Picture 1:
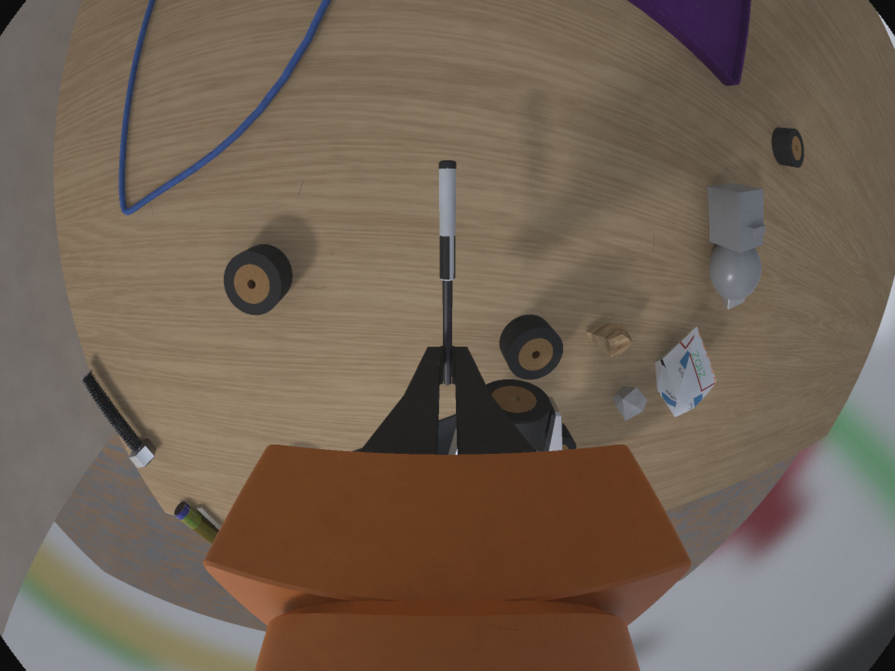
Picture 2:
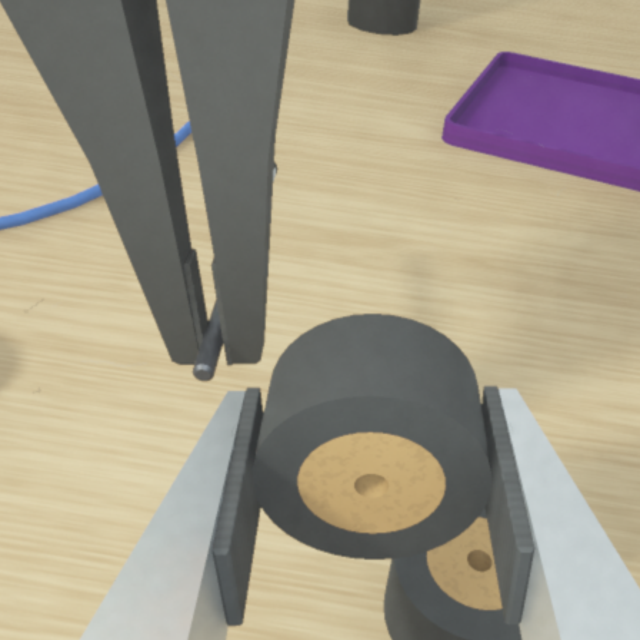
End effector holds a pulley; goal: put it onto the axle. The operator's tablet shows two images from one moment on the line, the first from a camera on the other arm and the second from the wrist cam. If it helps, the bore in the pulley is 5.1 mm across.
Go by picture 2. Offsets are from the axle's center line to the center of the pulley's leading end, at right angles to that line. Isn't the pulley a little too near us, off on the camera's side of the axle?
Yes
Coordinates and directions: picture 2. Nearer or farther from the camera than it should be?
nearer
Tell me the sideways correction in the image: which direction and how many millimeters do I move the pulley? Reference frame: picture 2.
Left, 29.5 mm
